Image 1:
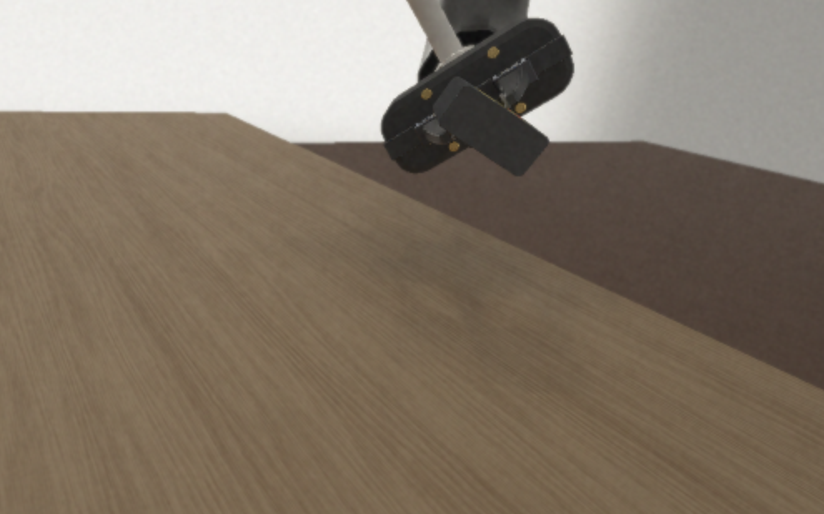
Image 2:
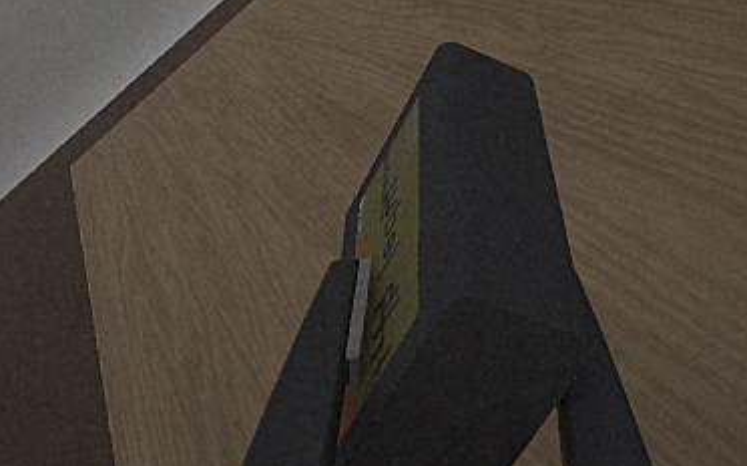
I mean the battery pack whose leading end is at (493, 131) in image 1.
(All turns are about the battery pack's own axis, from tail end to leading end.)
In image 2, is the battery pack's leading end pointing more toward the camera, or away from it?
away
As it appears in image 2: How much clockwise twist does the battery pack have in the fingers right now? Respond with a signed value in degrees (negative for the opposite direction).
+25
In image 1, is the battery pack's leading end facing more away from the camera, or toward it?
toward
